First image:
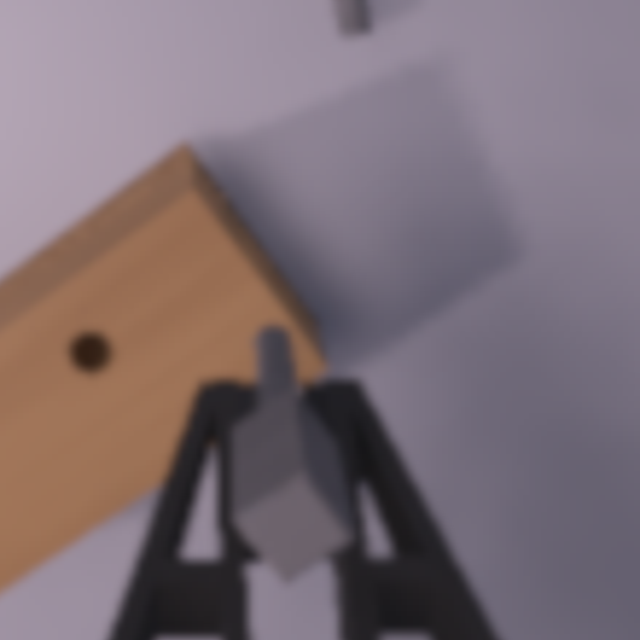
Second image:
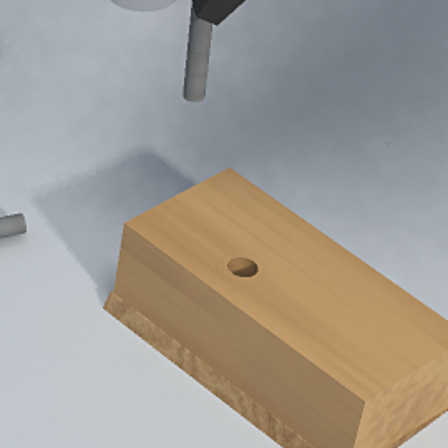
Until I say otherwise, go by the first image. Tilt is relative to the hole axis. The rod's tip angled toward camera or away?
away
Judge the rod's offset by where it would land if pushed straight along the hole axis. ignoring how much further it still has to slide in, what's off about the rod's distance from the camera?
it's too close
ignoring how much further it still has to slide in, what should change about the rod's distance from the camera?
make it farther
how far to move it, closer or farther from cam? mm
farther, 10.1 mm
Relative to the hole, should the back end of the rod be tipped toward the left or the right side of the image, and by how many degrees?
Toward the right side, 1.7 degrees
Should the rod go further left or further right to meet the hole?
left
